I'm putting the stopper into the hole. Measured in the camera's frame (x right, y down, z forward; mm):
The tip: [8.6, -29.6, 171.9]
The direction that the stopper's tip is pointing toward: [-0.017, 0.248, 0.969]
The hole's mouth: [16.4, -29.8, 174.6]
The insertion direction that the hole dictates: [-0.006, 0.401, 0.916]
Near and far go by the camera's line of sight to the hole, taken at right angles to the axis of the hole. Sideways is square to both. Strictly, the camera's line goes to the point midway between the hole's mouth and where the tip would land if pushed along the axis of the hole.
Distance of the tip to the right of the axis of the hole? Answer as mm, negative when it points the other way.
-7.6
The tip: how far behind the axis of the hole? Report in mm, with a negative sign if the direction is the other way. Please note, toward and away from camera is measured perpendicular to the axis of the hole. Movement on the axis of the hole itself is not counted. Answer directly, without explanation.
-2.3
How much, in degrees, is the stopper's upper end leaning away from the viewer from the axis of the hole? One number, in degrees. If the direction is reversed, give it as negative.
-9
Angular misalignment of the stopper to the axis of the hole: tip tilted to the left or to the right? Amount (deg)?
left, 2 deg
